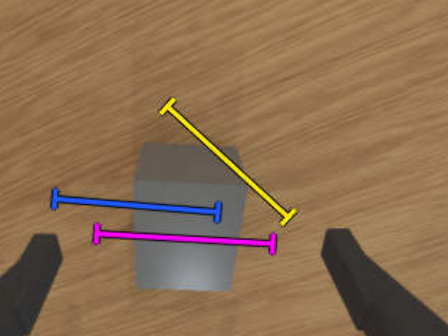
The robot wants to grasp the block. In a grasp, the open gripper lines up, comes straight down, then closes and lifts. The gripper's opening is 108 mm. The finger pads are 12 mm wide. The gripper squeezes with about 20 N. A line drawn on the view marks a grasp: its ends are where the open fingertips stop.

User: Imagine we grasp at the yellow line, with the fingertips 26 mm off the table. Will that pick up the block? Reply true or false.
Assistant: false
